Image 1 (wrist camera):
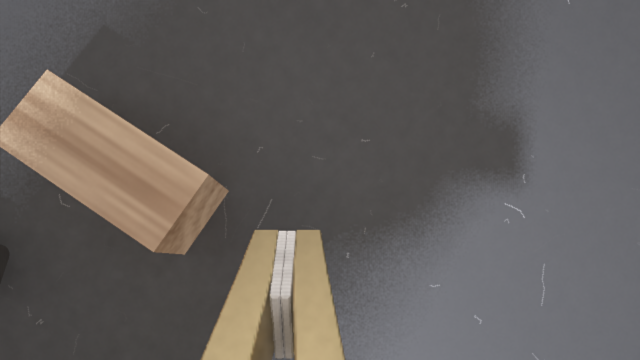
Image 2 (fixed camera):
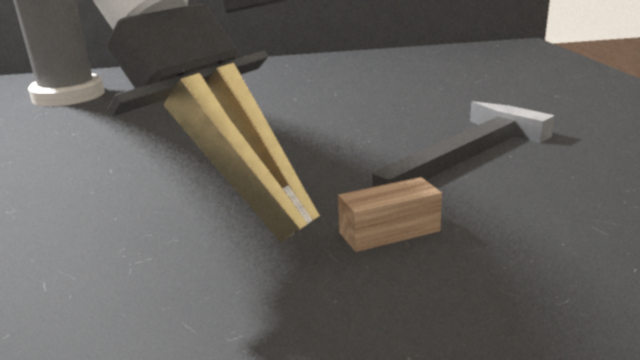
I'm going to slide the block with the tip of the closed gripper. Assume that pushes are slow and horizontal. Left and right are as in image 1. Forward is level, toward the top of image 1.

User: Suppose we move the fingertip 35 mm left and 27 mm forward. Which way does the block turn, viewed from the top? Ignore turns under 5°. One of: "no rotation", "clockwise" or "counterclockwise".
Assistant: counterclockwise

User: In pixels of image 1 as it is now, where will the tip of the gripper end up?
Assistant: [180, 176]

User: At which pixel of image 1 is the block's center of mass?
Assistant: [120, 167]

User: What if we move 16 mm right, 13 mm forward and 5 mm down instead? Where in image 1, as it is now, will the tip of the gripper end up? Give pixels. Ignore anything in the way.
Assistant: [338, 221]
